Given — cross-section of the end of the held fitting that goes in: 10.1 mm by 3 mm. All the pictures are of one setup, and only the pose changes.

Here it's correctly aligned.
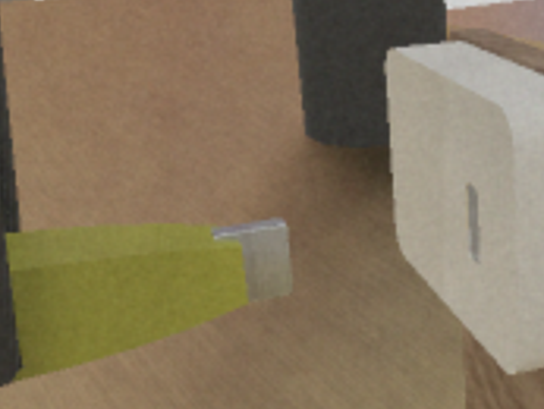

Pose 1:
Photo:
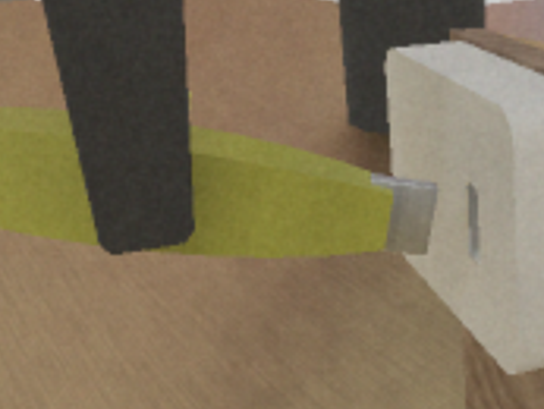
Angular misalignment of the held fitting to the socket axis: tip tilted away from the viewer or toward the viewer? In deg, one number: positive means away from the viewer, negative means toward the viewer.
-7.4
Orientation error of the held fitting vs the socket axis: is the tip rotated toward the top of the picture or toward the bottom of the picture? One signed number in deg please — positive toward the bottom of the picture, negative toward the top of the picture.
16.9
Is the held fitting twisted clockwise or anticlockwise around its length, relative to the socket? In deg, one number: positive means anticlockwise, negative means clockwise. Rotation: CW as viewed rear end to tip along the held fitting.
-0.2
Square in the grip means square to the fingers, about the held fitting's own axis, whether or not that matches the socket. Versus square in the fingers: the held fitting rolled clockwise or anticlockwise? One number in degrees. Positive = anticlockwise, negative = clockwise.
-1.5
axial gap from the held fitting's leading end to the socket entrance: 6 mm

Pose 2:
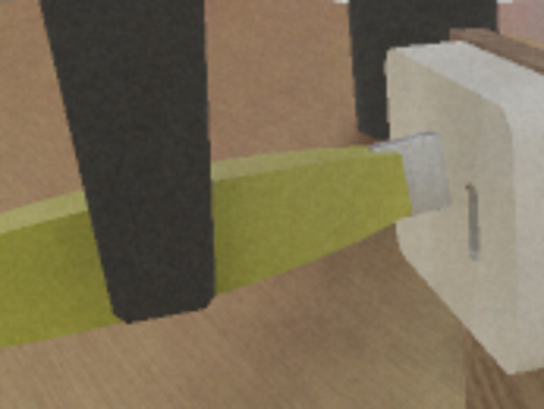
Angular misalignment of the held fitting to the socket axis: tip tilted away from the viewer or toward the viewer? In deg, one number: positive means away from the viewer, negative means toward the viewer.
-1.6
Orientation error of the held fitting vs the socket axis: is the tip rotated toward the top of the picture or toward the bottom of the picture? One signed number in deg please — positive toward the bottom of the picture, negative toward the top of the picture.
-5.1
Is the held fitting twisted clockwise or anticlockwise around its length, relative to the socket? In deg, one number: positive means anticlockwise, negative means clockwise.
6.5
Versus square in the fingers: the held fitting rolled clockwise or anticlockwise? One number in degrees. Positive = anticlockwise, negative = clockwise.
6.5
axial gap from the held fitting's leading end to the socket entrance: 5 mm
